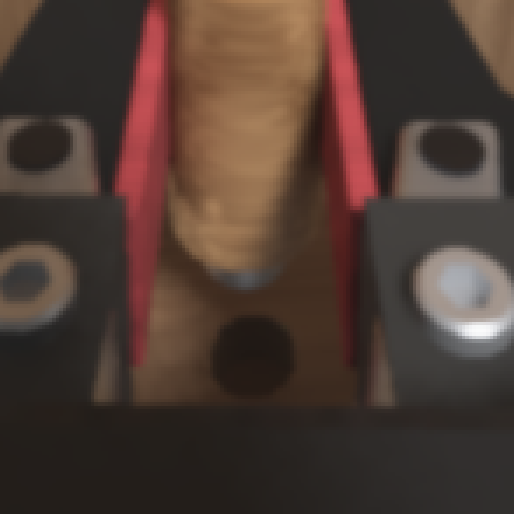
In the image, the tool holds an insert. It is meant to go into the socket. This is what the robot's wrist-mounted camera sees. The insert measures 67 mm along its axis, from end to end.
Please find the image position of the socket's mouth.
(252, 354)
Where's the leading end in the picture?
(244, 254)
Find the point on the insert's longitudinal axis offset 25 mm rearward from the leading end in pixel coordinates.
(246, 23)
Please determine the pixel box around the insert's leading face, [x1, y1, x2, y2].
[204, 222, 285, 289]
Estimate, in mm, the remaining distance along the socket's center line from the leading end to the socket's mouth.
12 mm
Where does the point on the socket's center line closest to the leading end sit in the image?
(244, 254)
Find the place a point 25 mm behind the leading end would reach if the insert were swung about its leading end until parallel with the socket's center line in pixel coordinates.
(226, 23)
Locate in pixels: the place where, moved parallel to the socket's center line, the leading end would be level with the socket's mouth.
(253, 354)
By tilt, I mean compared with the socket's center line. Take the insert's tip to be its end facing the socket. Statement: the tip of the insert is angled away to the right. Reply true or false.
false
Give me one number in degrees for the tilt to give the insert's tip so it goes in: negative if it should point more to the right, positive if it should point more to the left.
-4°
